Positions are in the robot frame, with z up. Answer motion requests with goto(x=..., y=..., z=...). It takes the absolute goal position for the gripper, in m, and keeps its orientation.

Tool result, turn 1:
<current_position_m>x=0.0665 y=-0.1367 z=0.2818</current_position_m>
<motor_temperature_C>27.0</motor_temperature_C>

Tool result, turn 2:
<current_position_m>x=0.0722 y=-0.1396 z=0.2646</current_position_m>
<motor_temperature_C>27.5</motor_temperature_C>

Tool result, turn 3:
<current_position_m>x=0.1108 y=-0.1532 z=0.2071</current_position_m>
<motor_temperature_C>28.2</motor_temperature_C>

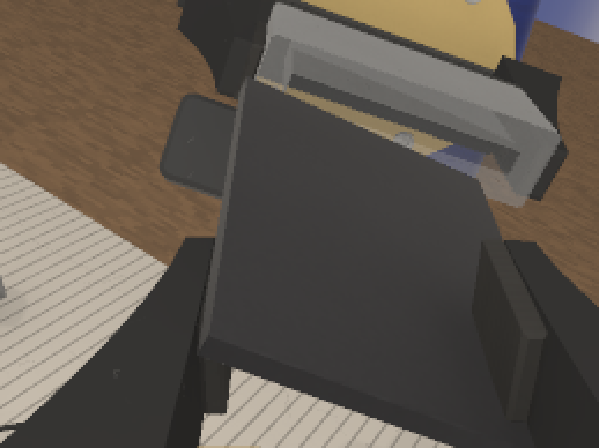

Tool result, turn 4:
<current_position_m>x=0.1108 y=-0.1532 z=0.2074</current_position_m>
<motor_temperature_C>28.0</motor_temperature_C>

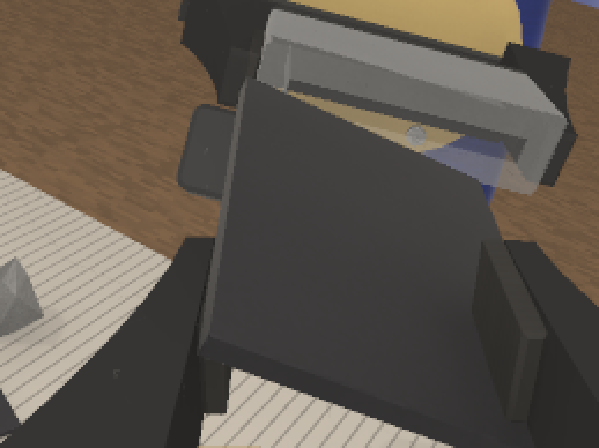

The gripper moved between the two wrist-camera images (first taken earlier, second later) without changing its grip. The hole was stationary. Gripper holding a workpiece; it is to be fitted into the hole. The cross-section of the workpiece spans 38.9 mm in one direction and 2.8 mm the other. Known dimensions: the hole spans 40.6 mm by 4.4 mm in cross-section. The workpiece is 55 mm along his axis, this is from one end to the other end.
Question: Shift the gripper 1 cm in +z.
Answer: goto(x=0.1108, y=-0.1532, z=0.2174)
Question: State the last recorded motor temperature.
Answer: 28.0 C
